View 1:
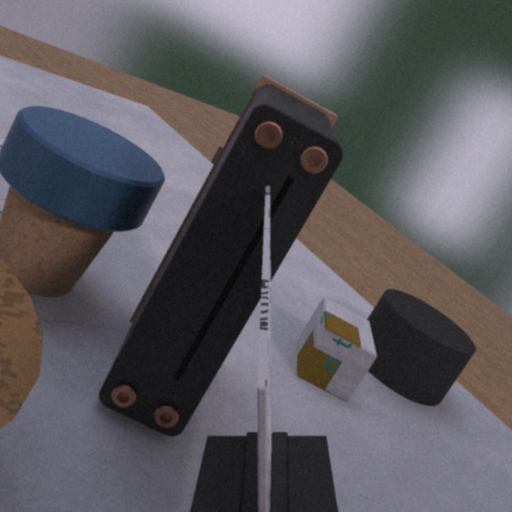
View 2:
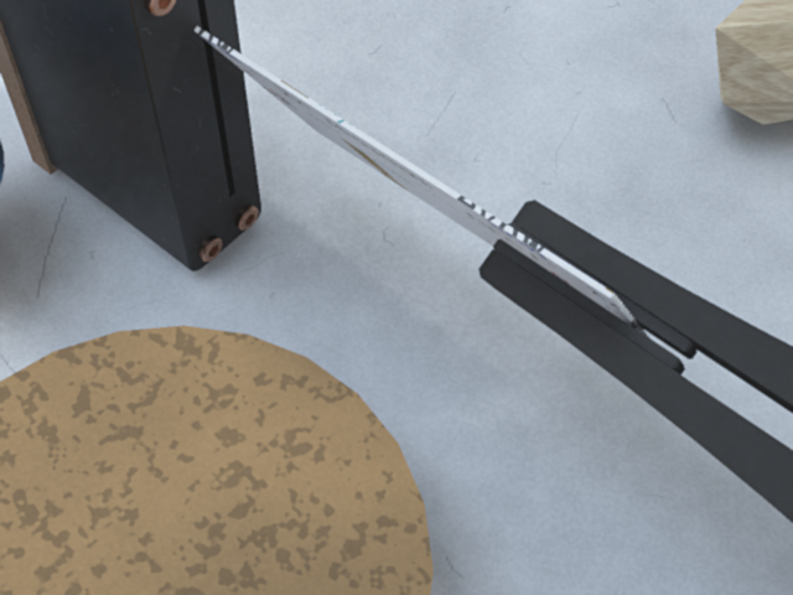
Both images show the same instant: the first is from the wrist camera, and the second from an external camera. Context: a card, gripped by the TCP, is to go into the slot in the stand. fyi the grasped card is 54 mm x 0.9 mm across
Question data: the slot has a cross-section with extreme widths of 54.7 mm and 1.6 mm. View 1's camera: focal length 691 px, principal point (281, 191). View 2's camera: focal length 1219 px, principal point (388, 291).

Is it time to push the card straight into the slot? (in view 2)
Not yet. Twist the card 29° clockwise, as seen from its tail end. Shift the card 0.80 cm down in the image and 0.49 cm towards the camera. Then guide it straight in.
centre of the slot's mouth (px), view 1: (231, 281)
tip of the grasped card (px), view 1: (268, 305)
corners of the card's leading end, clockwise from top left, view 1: (265, 192), (270, 192), (270, 410), (267, 410)
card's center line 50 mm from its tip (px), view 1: (266, 432)
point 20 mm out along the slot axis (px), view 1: (224, 319)
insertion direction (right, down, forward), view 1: [0.00, -0.24, 0.97]
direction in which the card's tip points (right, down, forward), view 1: [-0.01, -0.22, 0.98]
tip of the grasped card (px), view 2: (262, 83)
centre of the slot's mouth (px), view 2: (217, 105)
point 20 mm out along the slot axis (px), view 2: (295, 158)
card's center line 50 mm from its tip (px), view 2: (467, 216)
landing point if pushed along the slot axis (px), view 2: (252, 77)
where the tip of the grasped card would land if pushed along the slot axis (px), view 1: (268, 300)

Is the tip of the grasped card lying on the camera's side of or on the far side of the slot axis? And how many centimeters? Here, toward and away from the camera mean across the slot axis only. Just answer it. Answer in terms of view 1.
far side, 0.36 cm

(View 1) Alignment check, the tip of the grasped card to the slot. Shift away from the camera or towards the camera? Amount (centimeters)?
towards, 0.36 cm
